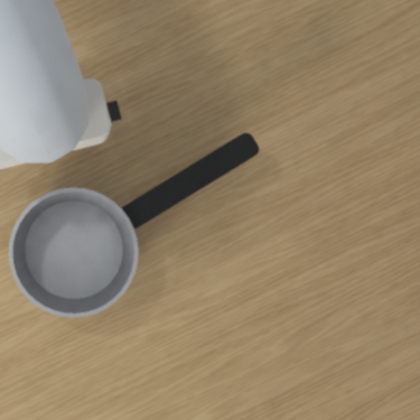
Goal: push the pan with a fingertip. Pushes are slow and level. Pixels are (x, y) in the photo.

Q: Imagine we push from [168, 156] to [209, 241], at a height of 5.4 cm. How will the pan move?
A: It slides, and turns clockwise by about 35° (seen from above).
